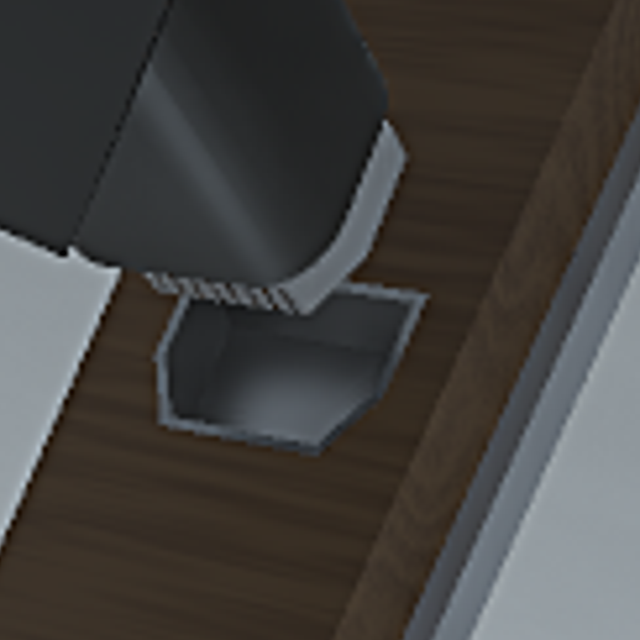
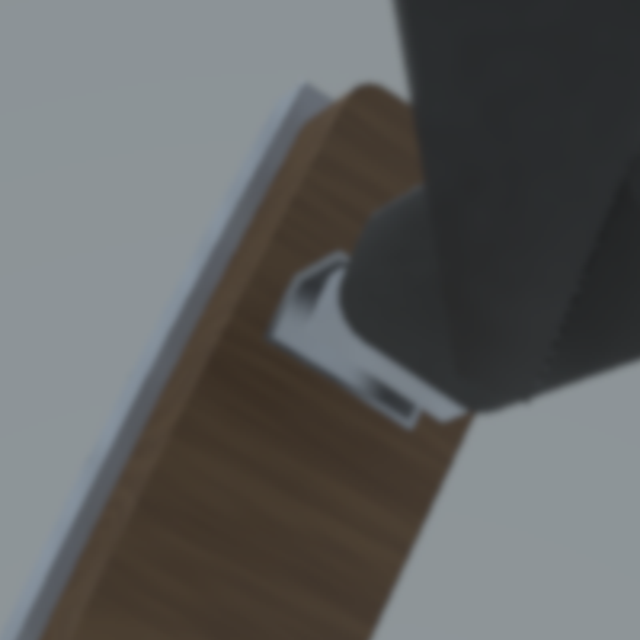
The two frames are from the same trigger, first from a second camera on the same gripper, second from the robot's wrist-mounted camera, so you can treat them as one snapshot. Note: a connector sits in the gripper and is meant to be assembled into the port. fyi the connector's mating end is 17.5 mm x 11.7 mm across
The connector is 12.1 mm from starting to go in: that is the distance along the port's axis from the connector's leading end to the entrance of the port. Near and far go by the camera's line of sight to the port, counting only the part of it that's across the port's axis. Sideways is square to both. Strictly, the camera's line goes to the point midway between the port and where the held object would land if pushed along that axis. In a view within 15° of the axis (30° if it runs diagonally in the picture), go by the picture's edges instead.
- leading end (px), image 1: (264, 225)
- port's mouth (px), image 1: (274, 358)
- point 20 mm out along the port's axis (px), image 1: (197, 203)
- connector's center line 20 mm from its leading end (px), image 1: (161, 69)
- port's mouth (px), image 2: (364, 333)
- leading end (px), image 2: (394, 331)
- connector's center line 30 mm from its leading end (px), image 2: (572, 248)
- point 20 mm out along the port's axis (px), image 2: (455, 293)
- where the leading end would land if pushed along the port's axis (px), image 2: (342, 354)
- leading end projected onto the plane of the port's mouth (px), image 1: (306, 318)
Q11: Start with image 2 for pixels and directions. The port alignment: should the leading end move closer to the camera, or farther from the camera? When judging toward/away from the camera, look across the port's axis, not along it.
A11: farther
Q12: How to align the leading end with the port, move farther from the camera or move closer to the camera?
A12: farther
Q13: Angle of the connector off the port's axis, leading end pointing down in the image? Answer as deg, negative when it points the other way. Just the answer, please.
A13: +1
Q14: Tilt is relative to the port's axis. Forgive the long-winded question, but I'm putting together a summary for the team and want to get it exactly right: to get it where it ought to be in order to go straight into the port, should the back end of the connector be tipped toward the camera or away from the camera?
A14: Toward
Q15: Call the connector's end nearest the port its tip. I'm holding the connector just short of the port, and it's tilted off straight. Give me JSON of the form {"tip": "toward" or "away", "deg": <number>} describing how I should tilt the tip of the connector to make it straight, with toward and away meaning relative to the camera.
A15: {"tip": "away", "deg": 5}
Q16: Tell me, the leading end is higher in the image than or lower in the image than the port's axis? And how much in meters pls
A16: lower, 0.0011 m
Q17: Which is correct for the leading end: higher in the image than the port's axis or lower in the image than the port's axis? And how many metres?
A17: lower, 0.0011 m
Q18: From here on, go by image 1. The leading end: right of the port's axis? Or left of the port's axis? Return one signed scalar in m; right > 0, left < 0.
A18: +0.0034
